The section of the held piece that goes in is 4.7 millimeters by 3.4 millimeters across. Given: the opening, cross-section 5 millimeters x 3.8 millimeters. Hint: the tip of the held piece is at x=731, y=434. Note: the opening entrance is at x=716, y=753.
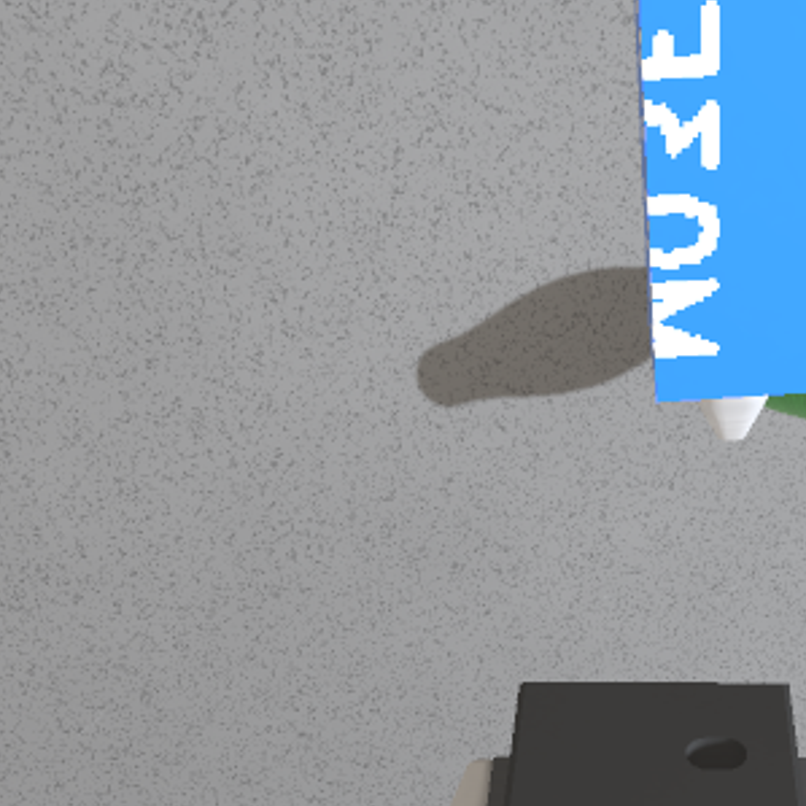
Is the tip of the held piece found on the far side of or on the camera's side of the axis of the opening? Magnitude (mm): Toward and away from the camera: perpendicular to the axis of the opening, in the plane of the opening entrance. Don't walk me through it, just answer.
0 mm
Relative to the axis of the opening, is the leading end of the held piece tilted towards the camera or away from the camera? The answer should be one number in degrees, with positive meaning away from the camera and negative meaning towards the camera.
2
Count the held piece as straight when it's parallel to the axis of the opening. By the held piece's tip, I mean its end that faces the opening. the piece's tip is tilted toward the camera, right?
no
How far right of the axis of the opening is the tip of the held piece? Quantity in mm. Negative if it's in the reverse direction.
0
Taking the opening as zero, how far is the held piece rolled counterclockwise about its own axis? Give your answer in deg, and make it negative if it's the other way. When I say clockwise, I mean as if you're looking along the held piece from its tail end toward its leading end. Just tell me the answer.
3
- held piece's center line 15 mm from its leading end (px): x=733, y=191
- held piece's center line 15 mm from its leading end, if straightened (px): x=744, y=189
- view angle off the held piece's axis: 60°
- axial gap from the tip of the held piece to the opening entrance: 28 mm
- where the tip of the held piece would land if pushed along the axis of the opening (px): x=714, y=753
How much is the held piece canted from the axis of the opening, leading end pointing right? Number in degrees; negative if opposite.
2
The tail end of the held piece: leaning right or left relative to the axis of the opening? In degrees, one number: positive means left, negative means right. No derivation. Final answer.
2
